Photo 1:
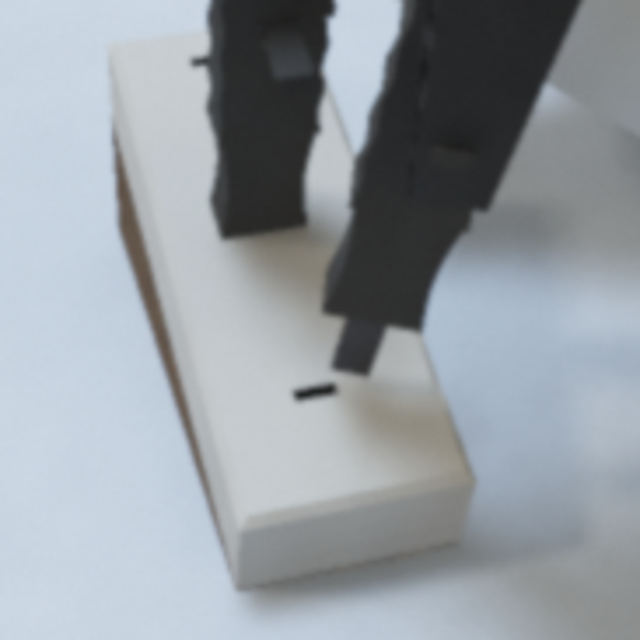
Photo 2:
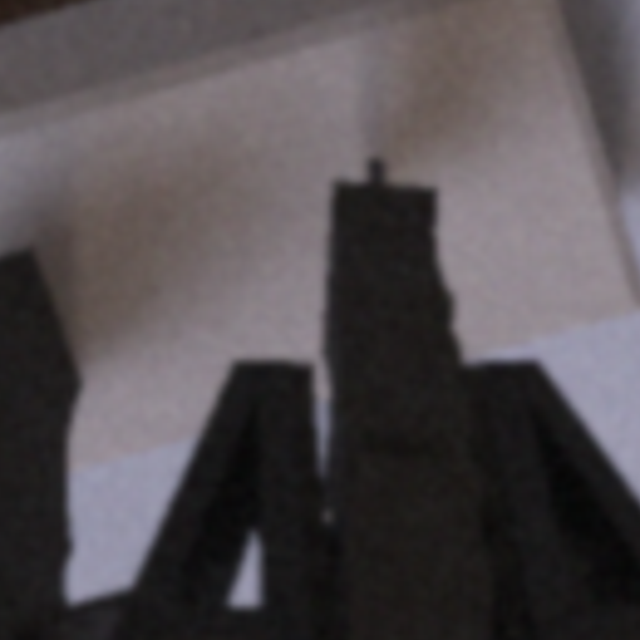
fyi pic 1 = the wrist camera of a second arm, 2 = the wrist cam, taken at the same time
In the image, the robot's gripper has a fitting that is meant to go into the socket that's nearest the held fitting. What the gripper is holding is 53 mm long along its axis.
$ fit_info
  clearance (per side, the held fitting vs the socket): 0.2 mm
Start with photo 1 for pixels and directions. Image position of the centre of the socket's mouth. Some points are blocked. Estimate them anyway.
[315, 392]
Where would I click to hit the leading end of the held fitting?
[349, 370]
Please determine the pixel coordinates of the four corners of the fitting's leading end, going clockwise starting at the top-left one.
[330, 362], [369, 369], [369, 377], [329, 370]
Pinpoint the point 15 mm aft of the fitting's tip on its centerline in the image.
[383, 275]
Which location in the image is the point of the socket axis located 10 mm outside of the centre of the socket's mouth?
[321, 334]
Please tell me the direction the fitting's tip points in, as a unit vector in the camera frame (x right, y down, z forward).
[-0.21, 0.59, 0.78]
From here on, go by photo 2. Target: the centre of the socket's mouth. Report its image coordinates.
[392, 219]
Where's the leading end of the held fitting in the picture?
[374, 190]
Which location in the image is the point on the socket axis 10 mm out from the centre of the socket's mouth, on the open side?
[405, 311]
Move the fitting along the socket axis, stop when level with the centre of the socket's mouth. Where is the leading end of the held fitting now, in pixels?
[371, 169]
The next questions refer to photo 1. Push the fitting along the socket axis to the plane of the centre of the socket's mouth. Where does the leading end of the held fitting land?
[347, 383]
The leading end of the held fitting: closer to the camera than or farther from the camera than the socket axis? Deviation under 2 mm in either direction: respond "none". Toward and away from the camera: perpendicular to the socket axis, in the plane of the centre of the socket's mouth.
none
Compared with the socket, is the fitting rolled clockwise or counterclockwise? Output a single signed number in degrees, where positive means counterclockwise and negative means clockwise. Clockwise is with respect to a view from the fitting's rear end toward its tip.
-21
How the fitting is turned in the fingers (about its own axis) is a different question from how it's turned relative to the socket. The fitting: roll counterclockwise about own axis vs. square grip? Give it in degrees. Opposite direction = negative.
-3
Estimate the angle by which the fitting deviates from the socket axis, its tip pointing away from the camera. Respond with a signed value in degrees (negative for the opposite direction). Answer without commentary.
-3
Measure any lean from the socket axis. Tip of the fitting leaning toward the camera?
Yes
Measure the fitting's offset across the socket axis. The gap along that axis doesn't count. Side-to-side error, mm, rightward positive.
3 mm
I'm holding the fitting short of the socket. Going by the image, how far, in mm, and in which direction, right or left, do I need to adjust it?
3 mm, left
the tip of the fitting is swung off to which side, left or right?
left
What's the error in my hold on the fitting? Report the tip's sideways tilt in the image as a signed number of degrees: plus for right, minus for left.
-7°
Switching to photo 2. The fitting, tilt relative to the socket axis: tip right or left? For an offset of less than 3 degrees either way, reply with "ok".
ok
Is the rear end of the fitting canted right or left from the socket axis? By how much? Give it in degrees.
1 degree left
